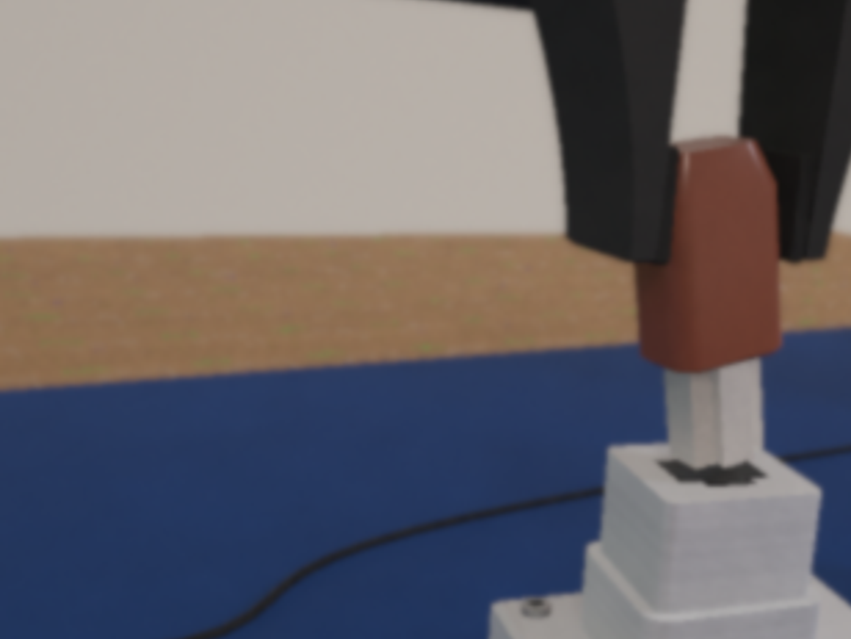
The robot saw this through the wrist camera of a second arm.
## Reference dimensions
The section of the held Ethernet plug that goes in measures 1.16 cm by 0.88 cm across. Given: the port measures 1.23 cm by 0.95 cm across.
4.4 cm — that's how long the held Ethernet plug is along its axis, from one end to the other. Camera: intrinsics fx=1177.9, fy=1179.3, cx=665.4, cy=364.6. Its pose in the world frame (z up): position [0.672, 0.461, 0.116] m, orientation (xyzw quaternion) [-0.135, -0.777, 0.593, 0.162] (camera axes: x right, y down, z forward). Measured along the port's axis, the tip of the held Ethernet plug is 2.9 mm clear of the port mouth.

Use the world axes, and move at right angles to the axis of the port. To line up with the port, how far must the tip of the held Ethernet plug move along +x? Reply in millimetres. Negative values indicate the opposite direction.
-0.1

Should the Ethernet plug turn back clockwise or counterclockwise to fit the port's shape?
clockwise

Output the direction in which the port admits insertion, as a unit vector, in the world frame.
[0.00, 0.00, -1.00]

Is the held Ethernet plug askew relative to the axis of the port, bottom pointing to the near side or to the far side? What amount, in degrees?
far side, 5°

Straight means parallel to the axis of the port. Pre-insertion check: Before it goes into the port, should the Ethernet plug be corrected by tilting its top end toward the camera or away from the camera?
Its top end should be tilted 5° away from the camera.

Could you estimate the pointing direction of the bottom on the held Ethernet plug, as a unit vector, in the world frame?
[-0.17, -0.01, -0.99]

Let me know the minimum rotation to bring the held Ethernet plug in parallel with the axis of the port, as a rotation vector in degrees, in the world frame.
[0, -10, 0]

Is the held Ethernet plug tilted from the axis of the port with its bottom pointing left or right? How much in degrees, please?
right, 9°

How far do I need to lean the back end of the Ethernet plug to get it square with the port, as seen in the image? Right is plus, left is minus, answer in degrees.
9°

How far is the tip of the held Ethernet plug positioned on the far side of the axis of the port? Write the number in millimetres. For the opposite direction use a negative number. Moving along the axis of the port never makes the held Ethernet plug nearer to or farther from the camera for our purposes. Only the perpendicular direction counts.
-1.0

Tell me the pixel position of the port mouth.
(711, 469)

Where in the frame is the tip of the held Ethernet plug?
(716, 452)

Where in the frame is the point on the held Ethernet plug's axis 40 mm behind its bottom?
(701, 172)

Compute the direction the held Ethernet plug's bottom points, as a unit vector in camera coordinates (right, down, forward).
[0.06, 0.95, 0.32]

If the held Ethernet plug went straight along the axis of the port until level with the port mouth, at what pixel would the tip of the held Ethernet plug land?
(714, 471)

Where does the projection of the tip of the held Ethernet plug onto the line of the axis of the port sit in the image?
(713, 450)
